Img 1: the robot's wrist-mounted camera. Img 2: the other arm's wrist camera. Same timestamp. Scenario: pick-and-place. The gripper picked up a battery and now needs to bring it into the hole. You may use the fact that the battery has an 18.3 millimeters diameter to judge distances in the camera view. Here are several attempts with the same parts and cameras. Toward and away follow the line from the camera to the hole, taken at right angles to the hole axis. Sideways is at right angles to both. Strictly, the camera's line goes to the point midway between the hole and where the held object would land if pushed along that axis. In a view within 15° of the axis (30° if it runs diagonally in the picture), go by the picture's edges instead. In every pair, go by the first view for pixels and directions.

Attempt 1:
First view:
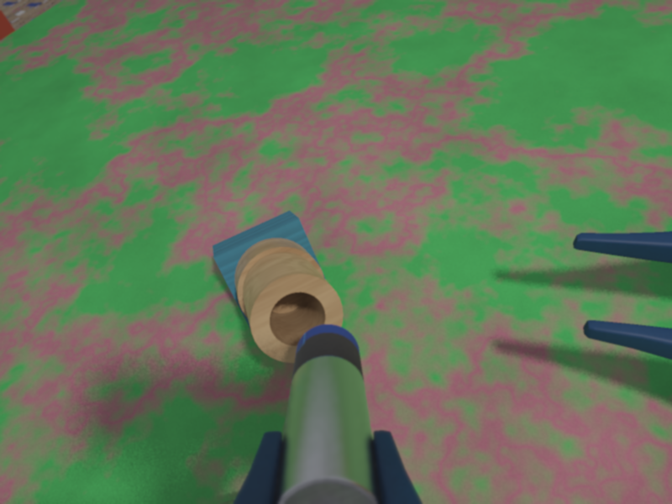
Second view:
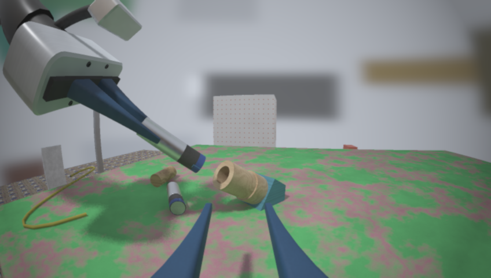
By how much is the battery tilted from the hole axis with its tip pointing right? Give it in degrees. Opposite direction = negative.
+12.5
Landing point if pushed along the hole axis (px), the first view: [307, 317]
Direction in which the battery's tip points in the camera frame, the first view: [-0.02, -0.23, 0.97]
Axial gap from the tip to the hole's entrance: 30.1 mm

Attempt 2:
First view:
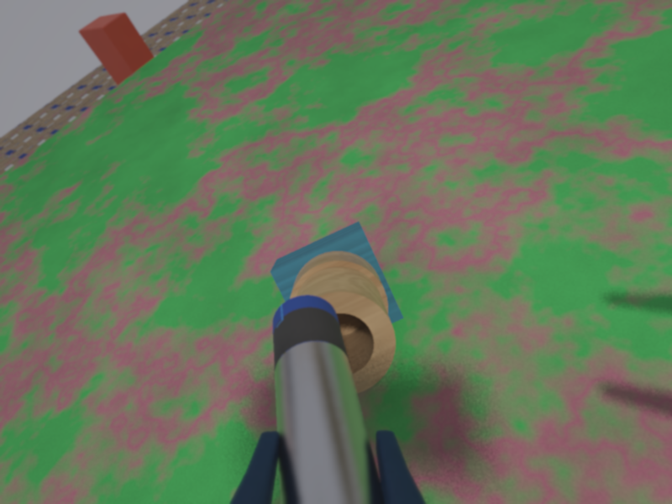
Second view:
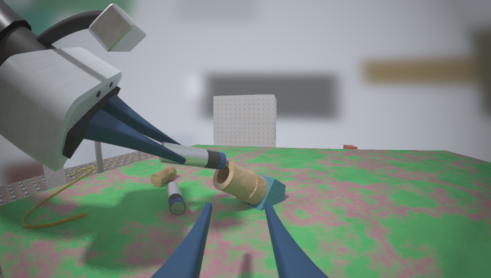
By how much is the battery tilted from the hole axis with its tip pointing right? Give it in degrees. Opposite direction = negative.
-7.9
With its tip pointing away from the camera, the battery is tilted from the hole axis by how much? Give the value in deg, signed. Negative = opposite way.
-15.6
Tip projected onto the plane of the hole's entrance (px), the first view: [305, 316]
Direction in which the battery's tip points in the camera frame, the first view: [-0.15, -0.45, 0.88]
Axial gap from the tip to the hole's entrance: 5.1 mm

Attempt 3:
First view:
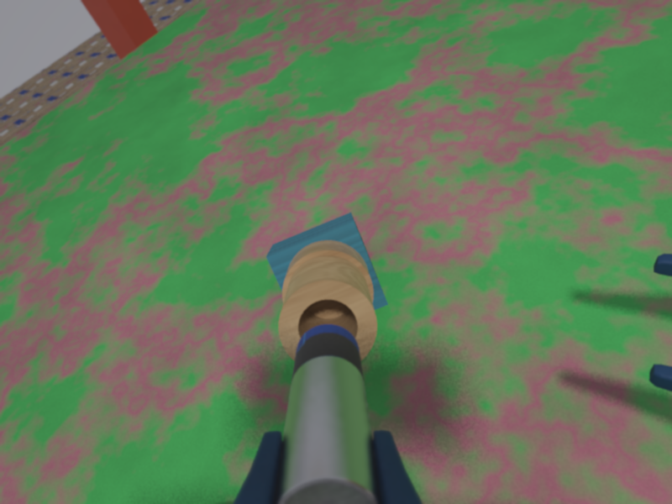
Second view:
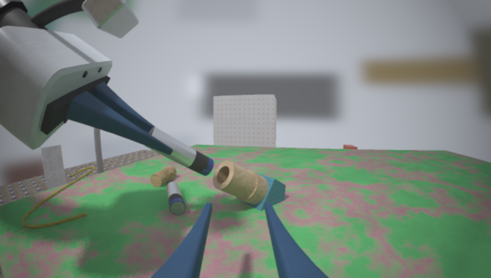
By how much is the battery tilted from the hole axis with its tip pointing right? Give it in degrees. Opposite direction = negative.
0.0
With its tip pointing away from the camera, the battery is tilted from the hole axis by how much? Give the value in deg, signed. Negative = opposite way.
0.0
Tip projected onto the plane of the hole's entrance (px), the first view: [327, 327]
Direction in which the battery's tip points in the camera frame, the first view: [-0.02, -0.23, 0.97]
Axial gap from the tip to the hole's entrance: 19.7 mm

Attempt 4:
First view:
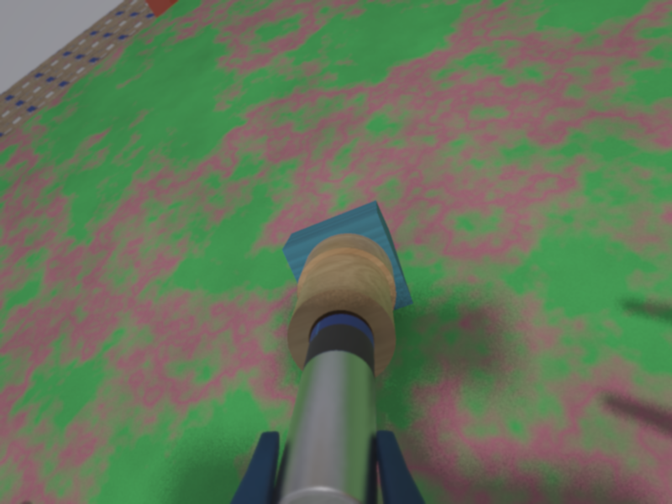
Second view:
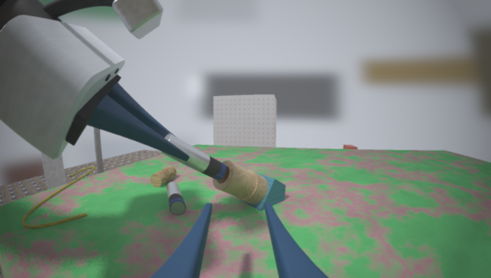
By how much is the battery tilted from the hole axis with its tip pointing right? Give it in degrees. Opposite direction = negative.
0.0
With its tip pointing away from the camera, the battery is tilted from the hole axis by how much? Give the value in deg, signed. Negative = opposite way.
0.0
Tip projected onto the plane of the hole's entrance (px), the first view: [342, 334]
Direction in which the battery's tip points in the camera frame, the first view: [0.05, -0.30, 0.95]
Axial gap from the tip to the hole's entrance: 5.1 mm

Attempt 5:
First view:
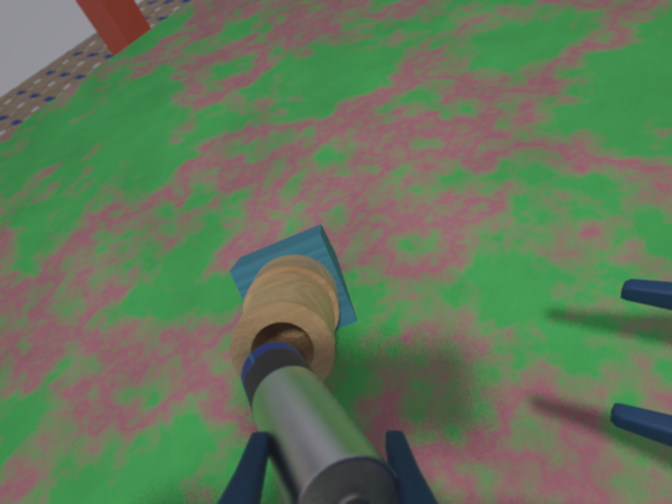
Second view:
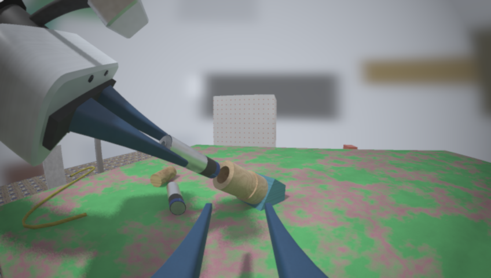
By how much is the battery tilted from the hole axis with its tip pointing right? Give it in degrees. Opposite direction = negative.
-15.2
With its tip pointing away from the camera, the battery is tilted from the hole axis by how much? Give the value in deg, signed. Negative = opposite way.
+10.4
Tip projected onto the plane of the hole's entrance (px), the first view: [277, 354]
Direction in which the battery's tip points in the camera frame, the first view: [-0.32, -0.11, 0.94]
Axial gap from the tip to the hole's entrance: 12.5 mm
